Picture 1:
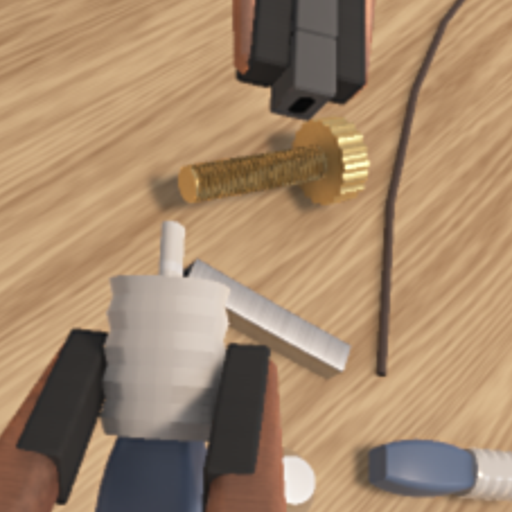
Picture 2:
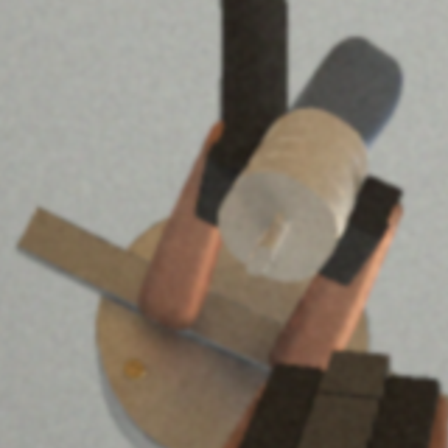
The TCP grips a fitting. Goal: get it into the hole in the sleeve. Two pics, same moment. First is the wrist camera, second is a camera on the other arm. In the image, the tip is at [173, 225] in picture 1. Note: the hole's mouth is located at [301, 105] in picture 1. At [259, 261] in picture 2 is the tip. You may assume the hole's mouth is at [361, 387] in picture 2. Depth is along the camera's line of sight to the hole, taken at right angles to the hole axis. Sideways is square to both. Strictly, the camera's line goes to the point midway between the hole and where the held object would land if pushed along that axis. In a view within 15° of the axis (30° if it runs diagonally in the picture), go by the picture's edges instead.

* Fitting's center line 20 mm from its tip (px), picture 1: [165, 365]
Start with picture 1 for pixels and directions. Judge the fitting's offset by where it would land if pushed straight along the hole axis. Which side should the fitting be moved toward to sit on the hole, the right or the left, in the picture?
right
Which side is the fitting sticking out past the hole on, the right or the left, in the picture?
left
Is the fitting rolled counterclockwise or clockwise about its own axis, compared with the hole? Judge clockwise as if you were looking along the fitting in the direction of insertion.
Counterclockwise
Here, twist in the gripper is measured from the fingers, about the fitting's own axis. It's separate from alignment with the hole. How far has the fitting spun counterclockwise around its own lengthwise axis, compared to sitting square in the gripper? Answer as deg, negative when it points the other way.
9
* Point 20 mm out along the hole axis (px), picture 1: [296, 230]
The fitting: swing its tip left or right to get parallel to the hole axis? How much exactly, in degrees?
1 degree right
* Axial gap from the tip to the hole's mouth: 21 mm
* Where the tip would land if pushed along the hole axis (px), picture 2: [219, 336]
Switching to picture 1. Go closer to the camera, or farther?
Farther.
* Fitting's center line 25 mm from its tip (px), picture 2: [307, 172]
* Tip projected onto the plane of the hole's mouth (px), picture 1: [186, 94]
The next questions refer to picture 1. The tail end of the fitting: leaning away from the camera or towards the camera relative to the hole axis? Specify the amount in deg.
8 degrees away
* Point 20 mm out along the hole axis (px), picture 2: [384, 308]
